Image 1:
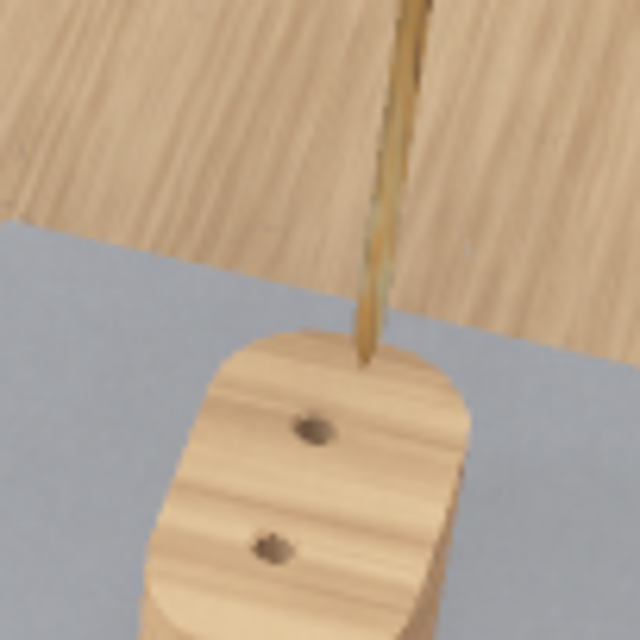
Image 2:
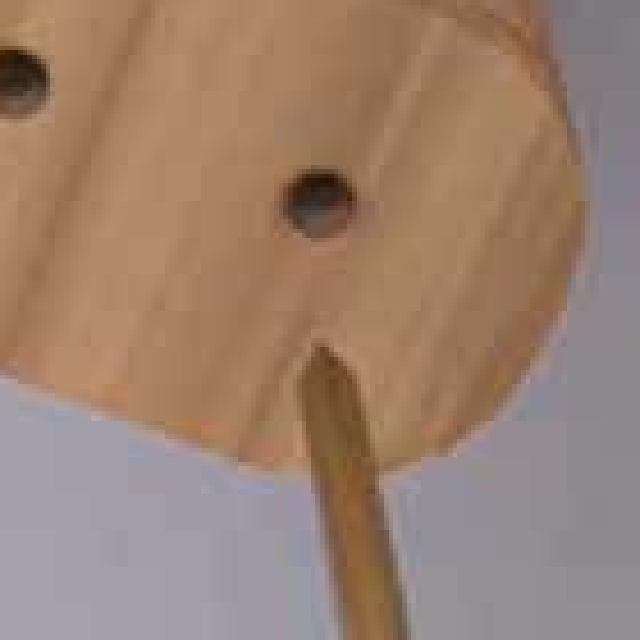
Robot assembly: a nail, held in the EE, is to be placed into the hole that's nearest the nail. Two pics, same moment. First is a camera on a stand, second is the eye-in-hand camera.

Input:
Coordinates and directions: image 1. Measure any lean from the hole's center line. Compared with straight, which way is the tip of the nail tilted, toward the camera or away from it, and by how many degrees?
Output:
Toward the camera, 4°
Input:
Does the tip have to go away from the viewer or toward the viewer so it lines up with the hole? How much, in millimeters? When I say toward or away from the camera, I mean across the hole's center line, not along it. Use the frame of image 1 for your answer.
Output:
Toward, 0.8 mm
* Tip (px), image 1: [362, 368]
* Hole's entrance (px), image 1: [317, 426]
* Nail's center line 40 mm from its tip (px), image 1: [410, 41]
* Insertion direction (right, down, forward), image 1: [-0.02, 0.62, 0.78]
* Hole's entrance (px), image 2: [321, 210]
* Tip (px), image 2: [320, 346]
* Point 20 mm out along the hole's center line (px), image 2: [327, 379]
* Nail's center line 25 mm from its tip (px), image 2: [369, 604]
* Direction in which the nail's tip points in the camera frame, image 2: [-0.11, -0.50, 0.86]
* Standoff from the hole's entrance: 8.3 mm
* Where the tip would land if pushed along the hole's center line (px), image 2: [317, 278]
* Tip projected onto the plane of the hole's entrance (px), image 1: [354, 425]
